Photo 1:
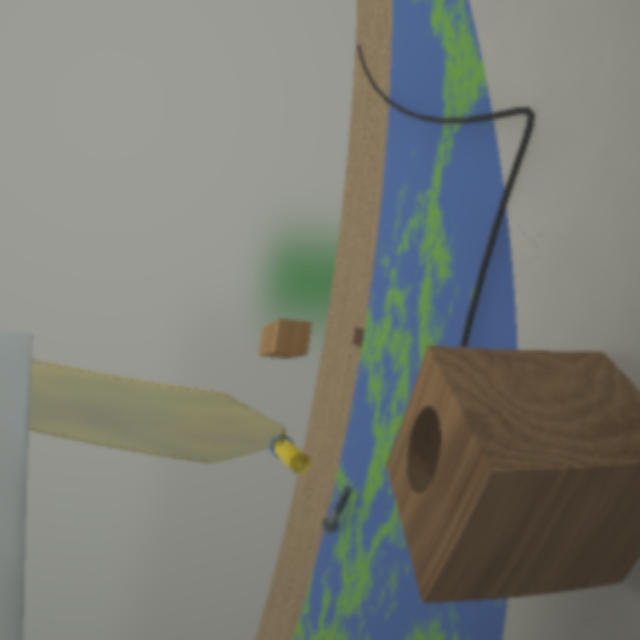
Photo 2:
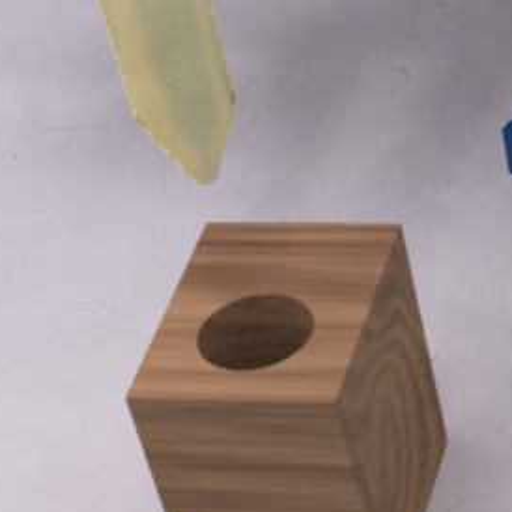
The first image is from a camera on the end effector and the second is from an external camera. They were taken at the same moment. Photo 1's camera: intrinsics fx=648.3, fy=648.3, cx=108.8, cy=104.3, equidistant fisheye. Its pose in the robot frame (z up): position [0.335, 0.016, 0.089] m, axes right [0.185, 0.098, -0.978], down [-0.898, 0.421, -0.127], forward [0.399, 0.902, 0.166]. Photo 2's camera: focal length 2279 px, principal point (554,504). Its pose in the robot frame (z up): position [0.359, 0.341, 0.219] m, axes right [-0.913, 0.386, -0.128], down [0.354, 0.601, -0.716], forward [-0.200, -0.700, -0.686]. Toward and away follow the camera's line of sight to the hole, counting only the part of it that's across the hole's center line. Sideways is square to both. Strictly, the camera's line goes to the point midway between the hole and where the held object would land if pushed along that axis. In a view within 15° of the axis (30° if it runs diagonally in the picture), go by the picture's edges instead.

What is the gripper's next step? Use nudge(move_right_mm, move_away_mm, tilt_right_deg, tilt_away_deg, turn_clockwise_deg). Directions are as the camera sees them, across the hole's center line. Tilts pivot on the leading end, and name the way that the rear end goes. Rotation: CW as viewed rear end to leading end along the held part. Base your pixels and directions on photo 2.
nudge(0.6, 0.4, 0, 0, 0)
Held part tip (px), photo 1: (283,435)
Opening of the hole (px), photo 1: (423,449)
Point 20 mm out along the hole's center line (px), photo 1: (304,442)
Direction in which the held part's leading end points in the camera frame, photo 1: [0.98, 0.13, -0.17]
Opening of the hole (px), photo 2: (255,331)
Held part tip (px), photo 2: (206,177)
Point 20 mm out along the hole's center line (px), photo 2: (217,199)
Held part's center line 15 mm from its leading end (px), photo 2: (174,67)
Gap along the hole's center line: 23.5 mm
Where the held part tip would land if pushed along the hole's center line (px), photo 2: (250,334)
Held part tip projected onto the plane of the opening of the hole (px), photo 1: (423,445)
